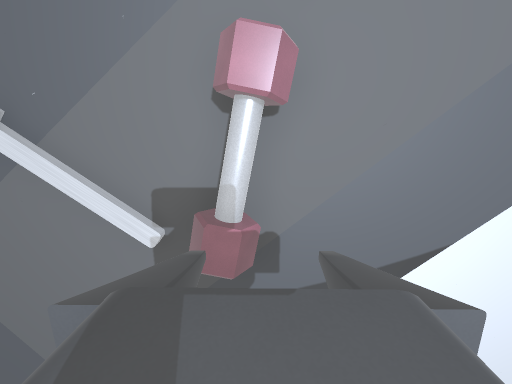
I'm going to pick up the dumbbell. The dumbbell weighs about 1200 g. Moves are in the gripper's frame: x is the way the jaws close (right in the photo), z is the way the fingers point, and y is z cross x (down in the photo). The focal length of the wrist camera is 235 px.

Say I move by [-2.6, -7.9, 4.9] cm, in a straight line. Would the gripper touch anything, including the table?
No.

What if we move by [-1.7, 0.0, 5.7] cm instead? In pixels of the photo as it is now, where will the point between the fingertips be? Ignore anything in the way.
[239, 218]

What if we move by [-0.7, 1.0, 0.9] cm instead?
[249, 262]

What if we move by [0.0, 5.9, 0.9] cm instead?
[261, 337]

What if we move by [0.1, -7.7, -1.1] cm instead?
[264, 91]

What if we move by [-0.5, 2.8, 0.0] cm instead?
[253, 302]

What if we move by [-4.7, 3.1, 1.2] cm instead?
[182, 292]

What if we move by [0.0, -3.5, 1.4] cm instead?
[261, 183]

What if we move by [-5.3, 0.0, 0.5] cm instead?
[163, 249]
